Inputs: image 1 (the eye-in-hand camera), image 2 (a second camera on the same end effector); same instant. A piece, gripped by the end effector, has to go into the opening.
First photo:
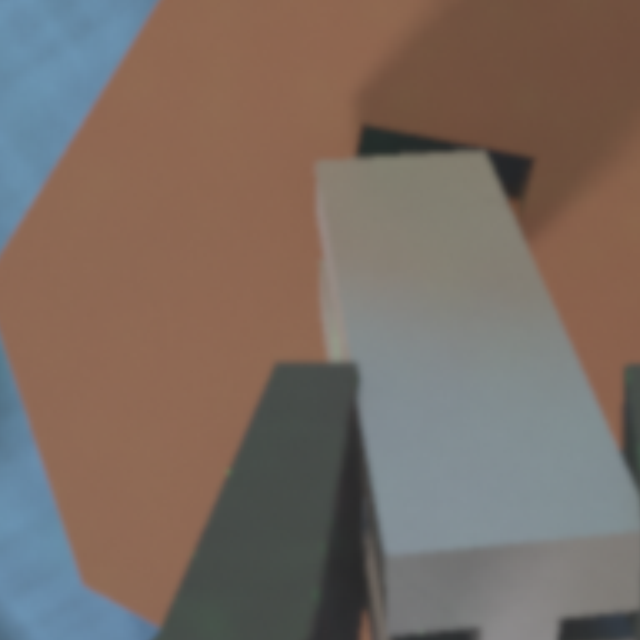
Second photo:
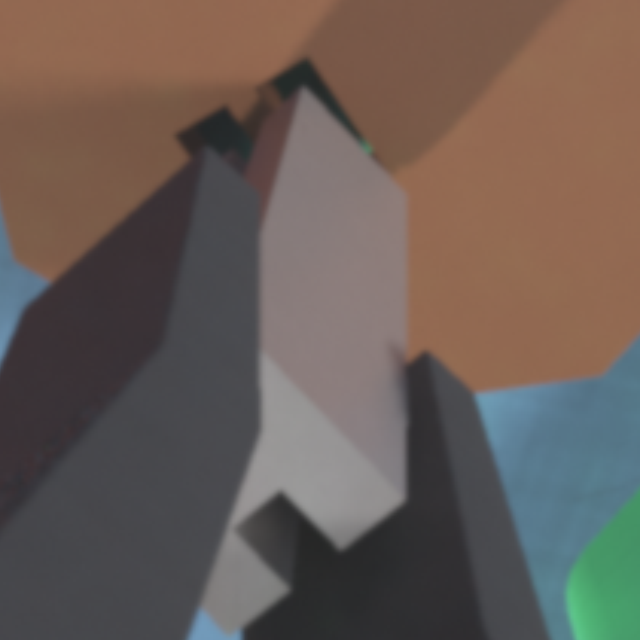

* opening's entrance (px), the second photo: [282, 157]
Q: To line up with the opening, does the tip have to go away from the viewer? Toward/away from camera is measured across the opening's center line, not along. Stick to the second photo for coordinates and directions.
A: no
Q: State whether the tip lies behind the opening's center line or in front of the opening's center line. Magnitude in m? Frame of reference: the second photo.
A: behind, 0.0019 m
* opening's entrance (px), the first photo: [431, 220]
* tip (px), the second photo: [300, 188]
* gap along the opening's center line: 0.0029 m
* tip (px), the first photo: [401, 232]
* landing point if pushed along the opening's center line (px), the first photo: [403, 218]
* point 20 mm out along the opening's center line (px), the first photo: [421, 329]
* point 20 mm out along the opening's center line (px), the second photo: [287, 263]
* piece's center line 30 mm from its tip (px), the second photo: [269, 321]
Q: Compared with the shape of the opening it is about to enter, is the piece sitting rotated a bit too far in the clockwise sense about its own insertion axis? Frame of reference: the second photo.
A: No
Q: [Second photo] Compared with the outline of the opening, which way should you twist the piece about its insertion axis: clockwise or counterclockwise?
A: Twist it clockwise.
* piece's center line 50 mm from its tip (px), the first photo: [511, 622]
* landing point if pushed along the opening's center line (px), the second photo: [299, 174]
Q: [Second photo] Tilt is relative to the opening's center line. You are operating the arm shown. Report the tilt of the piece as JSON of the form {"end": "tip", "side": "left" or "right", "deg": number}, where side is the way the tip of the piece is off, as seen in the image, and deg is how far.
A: {"end": "tip", "side": "right", "deg": 6}
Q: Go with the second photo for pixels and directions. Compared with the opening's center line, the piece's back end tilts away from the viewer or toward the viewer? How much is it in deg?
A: toward, 8°
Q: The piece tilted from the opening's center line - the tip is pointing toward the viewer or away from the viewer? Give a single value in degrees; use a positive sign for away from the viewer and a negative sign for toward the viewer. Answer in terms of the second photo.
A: 8
